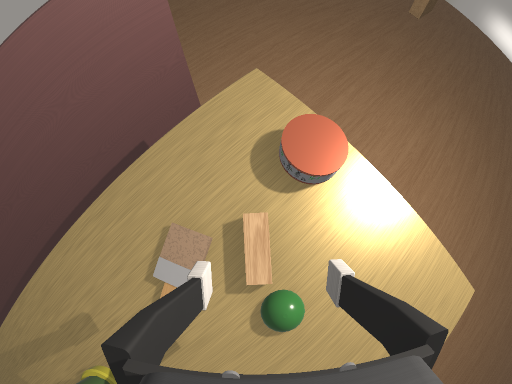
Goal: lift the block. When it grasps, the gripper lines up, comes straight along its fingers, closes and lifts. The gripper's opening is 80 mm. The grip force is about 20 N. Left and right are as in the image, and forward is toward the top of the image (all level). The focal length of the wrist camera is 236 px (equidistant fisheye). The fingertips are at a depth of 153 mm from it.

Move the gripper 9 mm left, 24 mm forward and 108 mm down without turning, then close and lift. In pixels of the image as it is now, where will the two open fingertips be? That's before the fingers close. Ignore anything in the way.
[221, 248] and [291, 248]

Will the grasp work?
Yes

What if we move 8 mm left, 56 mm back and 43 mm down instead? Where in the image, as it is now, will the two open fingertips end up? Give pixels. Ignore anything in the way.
[212, 334] and [303, 333]

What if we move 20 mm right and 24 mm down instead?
[242, 275] and [341, 271]
